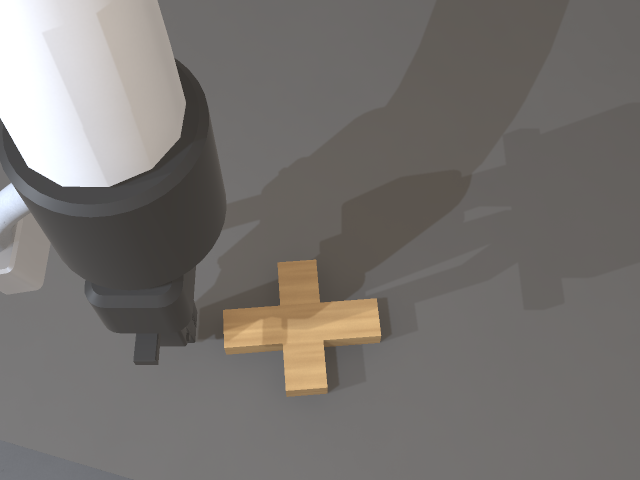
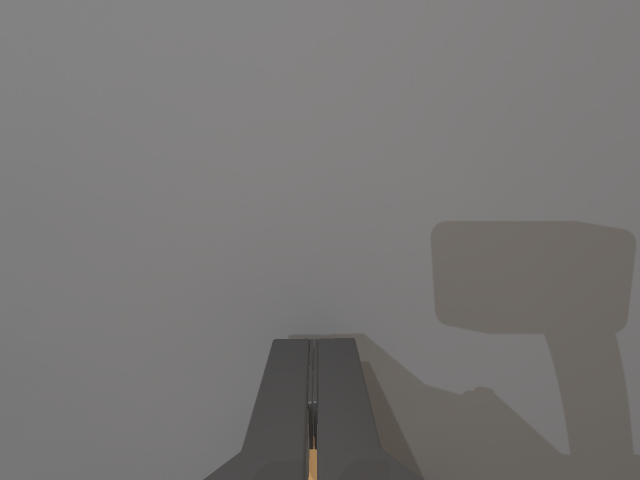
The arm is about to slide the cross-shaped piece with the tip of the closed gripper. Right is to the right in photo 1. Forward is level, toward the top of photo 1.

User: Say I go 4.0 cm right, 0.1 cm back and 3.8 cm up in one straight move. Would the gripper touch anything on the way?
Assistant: No.
